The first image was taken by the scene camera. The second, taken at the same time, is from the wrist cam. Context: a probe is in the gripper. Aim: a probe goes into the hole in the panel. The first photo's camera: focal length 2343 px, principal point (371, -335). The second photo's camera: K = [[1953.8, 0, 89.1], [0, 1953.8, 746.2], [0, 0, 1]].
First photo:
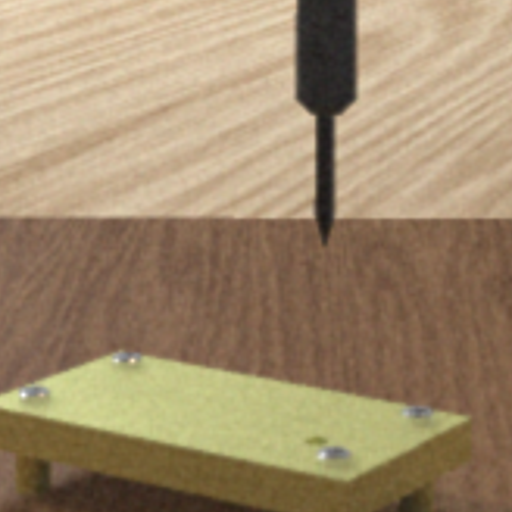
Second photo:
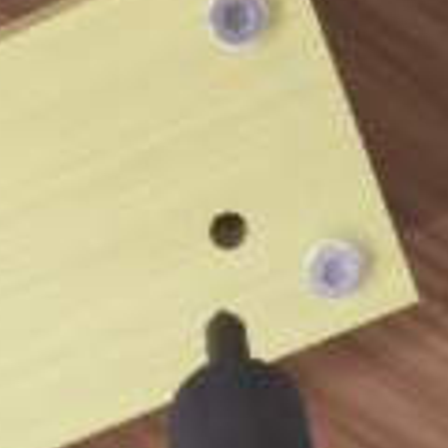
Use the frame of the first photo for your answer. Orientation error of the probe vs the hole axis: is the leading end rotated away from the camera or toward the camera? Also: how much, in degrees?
0.0°
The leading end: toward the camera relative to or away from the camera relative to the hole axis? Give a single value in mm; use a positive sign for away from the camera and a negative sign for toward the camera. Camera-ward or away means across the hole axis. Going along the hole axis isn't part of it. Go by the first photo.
2.6
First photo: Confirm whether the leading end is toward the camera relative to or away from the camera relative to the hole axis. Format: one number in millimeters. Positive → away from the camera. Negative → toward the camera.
2.6
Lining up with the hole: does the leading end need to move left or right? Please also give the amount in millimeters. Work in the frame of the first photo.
0.9 mm left
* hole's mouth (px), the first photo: (316, 441)
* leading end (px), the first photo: (324, 246)
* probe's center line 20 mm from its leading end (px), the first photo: (325, 100)
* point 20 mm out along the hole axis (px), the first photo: (317, 292)
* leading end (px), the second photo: (222, 311)
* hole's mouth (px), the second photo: (228, 231)
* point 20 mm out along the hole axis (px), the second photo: (241, 314)
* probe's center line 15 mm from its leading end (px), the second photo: (232, 391)
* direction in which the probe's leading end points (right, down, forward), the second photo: [0.02, -0.53, 0.85]
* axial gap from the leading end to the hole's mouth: 25.7 mm
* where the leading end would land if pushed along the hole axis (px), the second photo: (209, 204)
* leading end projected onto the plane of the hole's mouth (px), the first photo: (323, 435)
